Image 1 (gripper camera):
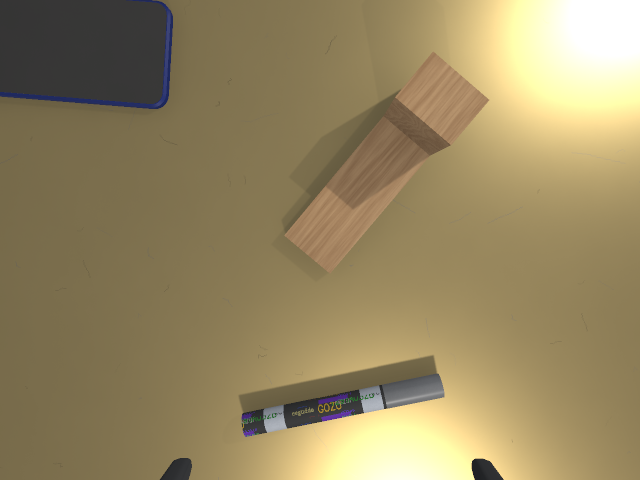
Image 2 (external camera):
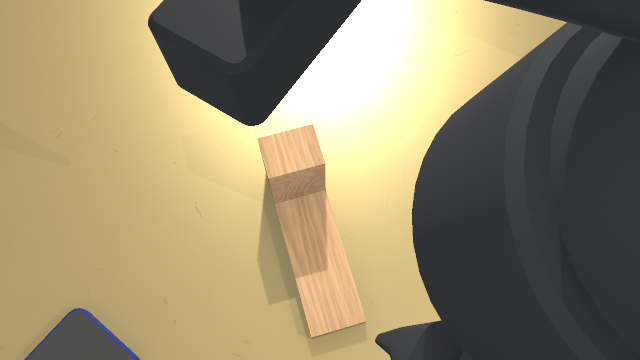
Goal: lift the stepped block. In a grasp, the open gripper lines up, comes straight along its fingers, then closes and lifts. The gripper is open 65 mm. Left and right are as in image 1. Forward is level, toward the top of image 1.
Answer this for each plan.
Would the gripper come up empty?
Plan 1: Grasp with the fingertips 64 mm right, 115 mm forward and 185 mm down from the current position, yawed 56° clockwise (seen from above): No
